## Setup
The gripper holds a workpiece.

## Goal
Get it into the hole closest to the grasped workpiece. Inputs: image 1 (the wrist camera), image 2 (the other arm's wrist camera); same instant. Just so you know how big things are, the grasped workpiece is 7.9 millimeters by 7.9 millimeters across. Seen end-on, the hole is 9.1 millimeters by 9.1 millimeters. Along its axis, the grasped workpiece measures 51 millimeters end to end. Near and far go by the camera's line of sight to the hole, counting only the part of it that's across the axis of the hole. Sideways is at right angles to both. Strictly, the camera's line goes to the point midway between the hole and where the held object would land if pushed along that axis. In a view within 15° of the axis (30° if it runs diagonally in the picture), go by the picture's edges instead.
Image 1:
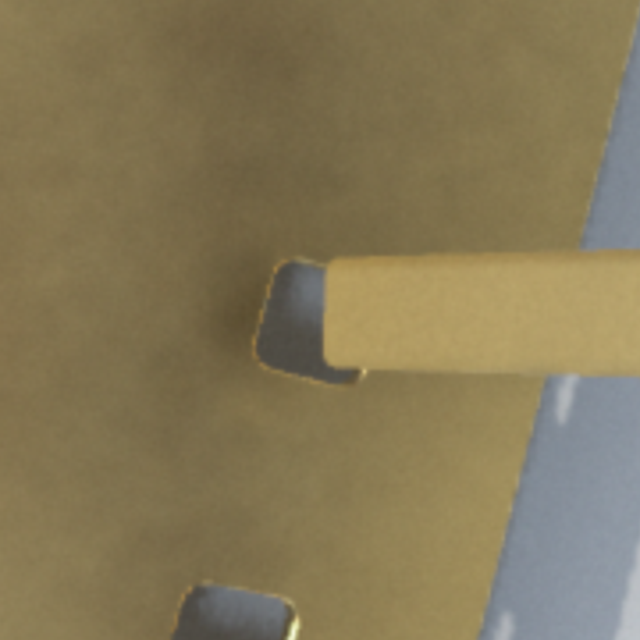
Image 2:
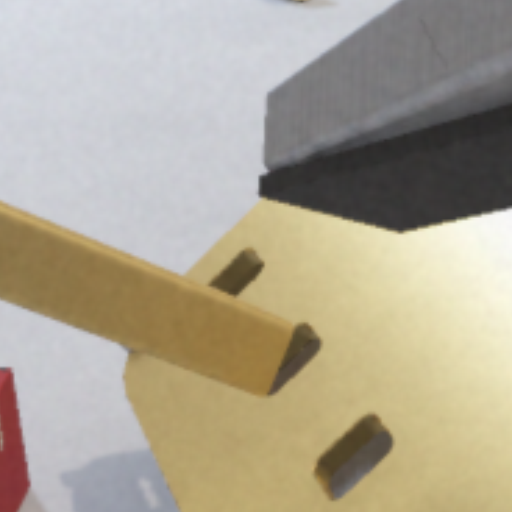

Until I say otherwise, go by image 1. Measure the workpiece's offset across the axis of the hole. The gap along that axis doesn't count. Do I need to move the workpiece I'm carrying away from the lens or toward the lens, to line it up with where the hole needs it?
I need to move it away from the lens.

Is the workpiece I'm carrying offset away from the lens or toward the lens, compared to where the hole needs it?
It's offset toward the lens.

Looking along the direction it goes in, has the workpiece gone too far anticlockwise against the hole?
Yes

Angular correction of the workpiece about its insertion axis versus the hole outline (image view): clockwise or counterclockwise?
clockwise

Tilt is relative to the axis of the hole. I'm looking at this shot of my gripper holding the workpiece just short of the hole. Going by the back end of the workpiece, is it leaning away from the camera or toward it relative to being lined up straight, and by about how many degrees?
Away from the camera, 21°

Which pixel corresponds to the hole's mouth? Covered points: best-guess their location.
(319, 323)

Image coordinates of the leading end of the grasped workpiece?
(369, 315)

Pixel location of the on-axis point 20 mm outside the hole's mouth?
(402, 324)

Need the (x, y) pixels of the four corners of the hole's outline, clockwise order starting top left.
(280, 253), (386, 285), (358, 391), (249, 363)

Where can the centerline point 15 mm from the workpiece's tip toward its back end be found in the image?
(511, 315)

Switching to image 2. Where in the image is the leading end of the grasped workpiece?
(263, 353)

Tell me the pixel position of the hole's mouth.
(352, 456)

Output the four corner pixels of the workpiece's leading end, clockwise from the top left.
(262, 307), (296, 325), (265, 400), (232, 380)

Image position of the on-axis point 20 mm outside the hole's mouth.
(226, 333)

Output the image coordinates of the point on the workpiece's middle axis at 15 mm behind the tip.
(132, 301)

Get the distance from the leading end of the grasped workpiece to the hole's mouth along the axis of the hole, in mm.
15.9

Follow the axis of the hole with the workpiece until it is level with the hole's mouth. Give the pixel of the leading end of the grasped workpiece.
(361, 449)

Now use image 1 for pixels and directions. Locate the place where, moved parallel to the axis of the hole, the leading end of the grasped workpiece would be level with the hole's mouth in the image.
(306, 315)

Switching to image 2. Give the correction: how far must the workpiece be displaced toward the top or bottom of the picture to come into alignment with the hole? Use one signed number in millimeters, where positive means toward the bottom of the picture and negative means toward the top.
+1.2 mm

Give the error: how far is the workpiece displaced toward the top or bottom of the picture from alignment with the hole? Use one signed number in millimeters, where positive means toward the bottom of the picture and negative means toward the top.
-1.2 mm

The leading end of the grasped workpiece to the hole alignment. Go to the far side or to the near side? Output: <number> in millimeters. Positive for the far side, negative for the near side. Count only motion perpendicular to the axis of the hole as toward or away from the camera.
0.5
